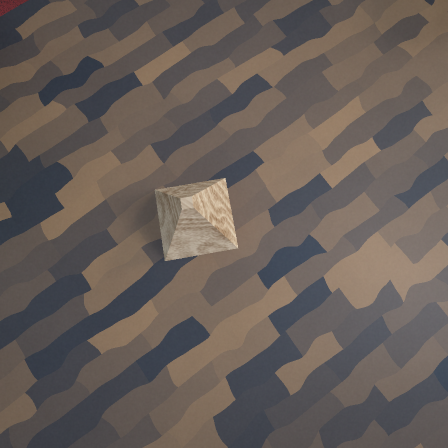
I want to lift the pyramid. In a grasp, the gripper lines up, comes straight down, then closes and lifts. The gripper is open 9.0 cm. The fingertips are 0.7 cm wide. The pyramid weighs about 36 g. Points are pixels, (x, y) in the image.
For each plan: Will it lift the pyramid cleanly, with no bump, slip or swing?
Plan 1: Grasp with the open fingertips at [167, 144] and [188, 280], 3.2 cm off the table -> Yes.
